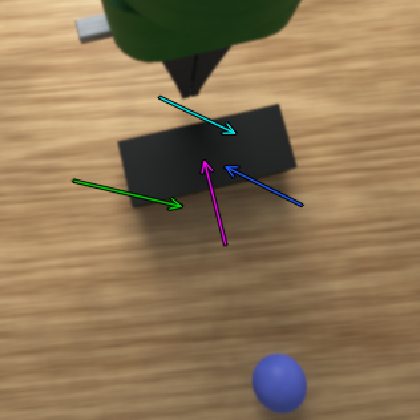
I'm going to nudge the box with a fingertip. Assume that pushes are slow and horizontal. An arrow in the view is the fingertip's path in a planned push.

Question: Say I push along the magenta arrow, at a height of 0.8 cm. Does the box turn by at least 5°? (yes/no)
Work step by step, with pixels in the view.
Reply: The push goes from (225, 244) to (204, 161).
In the view, it goes mostly up.
The center of mass is at (204, 157).
The push's line passes through the center of mass.
Pushing up, through the center of mass, slides it with almost no turn.
Answer: no
